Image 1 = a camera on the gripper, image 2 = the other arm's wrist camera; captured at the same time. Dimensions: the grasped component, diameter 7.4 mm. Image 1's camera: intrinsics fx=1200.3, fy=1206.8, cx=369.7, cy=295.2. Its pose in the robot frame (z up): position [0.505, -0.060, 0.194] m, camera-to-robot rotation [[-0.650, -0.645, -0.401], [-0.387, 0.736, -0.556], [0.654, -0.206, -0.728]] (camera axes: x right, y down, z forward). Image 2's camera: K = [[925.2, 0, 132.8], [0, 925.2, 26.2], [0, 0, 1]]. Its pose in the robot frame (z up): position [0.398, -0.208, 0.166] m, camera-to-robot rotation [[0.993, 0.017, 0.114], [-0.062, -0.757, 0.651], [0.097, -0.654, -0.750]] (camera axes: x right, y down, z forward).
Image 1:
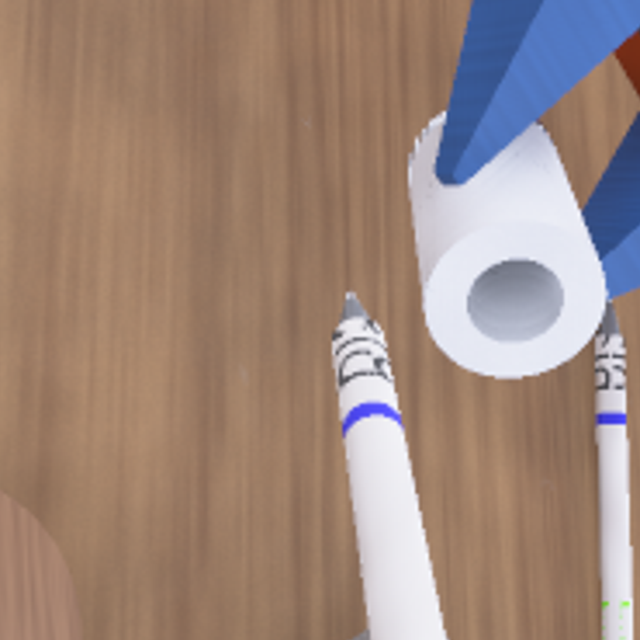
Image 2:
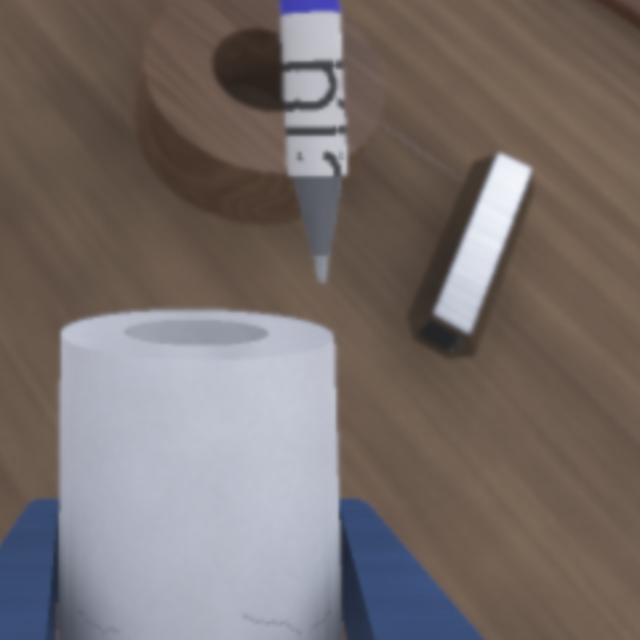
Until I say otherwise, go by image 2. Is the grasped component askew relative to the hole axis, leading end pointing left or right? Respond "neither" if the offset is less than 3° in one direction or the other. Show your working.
Leading end at [322, 282]
30 mm back along its center line: [311, 42]
If it were straight, that would be at [315, 43]
The difference has a component of 5.0 px left
At about 7.94 px/mm, that's 5.0 / 7.94 = 0.6 mm
Its back end leans asin(0.6 / 30) = 1° that way, so its leading end points right
Answer: neither
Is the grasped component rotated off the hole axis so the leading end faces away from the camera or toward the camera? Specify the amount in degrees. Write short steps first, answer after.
If it were straight, the grasped component would be seen about 83° from end-on
It's seen about 79° from end-on
Its back end leans 83 - 79 = 4° toward the camera, so its leading end points away from the camera
Answer: Away, 4°
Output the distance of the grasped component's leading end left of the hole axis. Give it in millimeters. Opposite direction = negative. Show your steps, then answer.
Leading end at [322, 282], hole at [195, 331]
Gap along the axis ≈ 2.6 mm
Pushed straight in, it lands at [322, 303]
Its miss has a component of 126.5 px right
Scale that way ≈ 8.87 px/mm
Offset = 126.5 / 8.87 = 14.3 mm
Answer: -14.3
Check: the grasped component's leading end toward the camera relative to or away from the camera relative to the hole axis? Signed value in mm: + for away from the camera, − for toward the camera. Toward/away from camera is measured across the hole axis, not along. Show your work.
Image 2: leading end at [322, 282], hole at [195, 331]
Image 1: leading end at [349, 293], hole at [515, 301]
Let g be the gap along the axis, d the offset away from image 2's camera, and s the offset to the right in image 2
s ≈ 14.3 mm
In image 2 it looks 6.0 mm out along the axis: 0.99 g + 0.17 d - 0.01 s = 6.0
In image 1 it looks -23.5 mm across the axis (right is positive): -0.98 d - 0.18 s = -23.5
Solving: g = 2.5 mm, d = 21.4 mm
Answer: 21.4
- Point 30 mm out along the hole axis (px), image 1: [544, 419]
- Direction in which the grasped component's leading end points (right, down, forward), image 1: [-0.10, -0.50, 0.86]
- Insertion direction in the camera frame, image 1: [-0.03, -0.51, 0.86]
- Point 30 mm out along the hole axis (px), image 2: [193, 44]
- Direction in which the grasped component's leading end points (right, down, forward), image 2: [0.03, 1.00, -0.08]
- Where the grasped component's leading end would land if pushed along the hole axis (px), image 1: [349, 284]
